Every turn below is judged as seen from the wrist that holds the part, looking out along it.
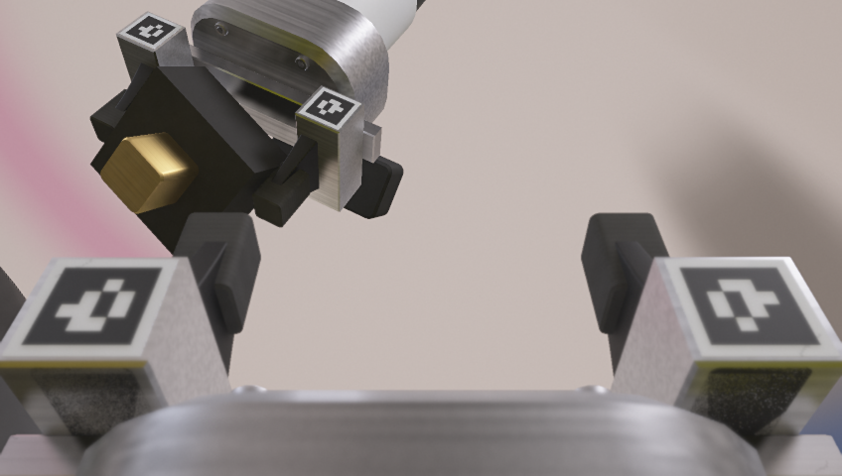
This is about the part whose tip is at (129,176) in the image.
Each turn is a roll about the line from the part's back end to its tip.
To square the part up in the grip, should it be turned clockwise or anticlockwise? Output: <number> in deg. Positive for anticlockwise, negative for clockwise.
-24
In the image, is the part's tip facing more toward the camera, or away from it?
toward
